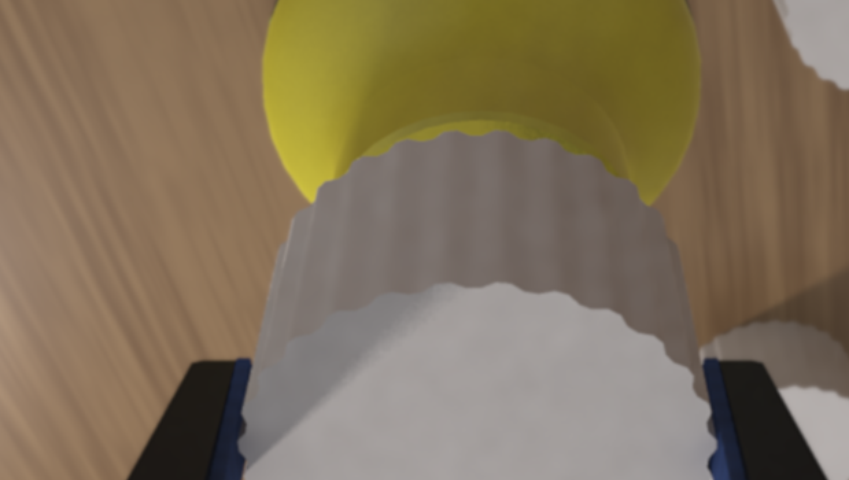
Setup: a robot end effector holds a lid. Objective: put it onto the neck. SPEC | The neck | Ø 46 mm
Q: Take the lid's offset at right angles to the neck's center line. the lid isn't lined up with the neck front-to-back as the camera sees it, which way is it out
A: forward, toward the camera
